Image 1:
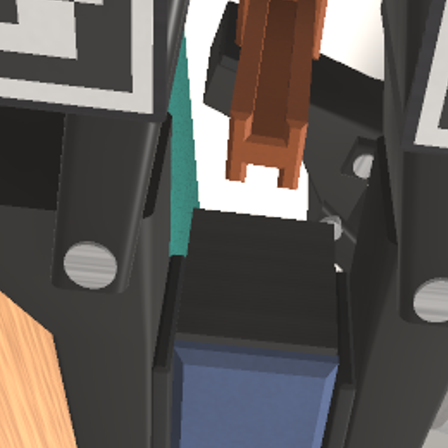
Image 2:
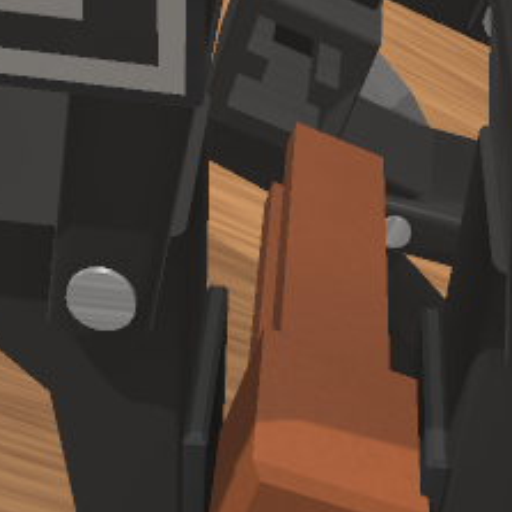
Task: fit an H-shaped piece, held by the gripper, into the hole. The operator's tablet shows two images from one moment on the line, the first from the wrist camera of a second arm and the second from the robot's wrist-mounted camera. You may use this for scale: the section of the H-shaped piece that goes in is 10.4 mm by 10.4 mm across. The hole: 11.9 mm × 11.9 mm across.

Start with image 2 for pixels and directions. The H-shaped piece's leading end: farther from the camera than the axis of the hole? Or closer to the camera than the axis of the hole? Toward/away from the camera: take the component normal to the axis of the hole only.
farther

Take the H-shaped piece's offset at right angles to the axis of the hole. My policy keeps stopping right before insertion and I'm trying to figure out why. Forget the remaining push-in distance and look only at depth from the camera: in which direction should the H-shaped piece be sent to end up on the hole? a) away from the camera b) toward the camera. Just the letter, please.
b

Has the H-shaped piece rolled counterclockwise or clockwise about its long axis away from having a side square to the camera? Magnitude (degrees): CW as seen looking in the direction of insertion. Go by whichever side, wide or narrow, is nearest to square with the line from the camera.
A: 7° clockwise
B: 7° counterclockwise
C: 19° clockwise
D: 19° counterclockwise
C

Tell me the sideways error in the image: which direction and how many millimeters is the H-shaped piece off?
Right, 5.4 mm

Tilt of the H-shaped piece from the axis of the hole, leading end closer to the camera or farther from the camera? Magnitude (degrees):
farther, 2°

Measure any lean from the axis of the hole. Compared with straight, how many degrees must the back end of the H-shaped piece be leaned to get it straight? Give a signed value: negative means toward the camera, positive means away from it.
+2°

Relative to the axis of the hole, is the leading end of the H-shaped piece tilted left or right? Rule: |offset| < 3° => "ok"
ok

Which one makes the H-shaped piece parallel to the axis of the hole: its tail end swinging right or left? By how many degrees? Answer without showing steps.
left, 1°
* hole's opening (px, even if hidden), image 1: (257, 271)
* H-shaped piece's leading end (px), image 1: (264, 154)
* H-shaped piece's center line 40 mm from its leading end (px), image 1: (280, 22)
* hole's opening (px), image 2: (288, 81)
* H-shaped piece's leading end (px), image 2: (323, 177)
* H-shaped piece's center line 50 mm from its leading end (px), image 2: (312, 457)
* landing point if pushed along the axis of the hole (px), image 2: (330, 101)
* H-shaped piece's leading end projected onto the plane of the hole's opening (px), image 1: (260, 234)

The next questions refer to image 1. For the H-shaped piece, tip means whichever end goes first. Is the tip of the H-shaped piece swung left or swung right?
It's swung left.

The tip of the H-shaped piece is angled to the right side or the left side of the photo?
It is angled to the left side.
